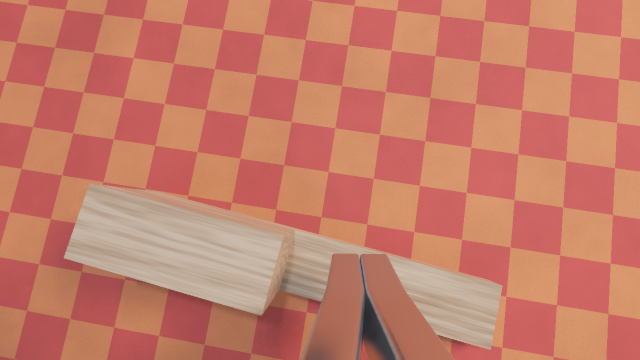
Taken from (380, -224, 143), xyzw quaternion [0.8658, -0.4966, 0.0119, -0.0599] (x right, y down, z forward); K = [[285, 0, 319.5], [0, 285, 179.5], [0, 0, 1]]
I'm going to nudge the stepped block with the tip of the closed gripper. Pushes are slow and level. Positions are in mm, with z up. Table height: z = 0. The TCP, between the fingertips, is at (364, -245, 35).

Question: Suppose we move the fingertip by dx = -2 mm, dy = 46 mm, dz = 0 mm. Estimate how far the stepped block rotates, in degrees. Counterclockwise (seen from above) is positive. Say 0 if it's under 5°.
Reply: 10

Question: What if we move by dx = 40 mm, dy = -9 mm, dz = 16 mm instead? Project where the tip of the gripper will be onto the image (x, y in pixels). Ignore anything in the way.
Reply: (451, 195)

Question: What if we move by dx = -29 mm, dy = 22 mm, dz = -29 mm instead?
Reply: (279, 295)

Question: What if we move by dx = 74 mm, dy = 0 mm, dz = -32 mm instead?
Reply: (426, 132)
